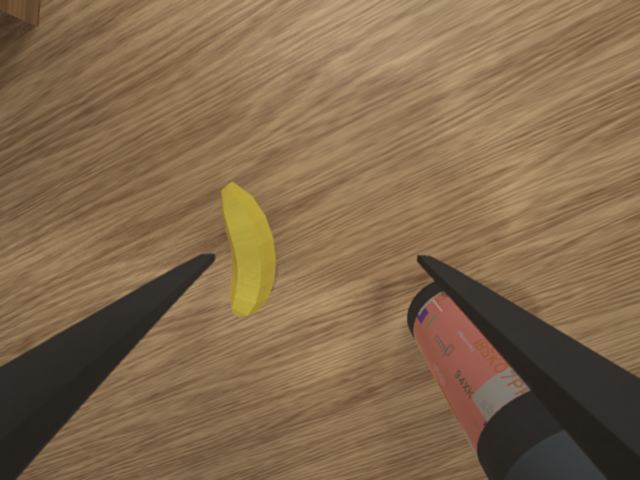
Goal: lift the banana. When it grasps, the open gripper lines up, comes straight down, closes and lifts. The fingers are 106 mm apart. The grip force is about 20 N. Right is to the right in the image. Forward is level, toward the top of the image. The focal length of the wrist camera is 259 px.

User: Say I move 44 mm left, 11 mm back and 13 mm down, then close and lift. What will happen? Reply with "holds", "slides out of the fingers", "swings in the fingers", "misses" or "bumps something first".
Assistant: misses
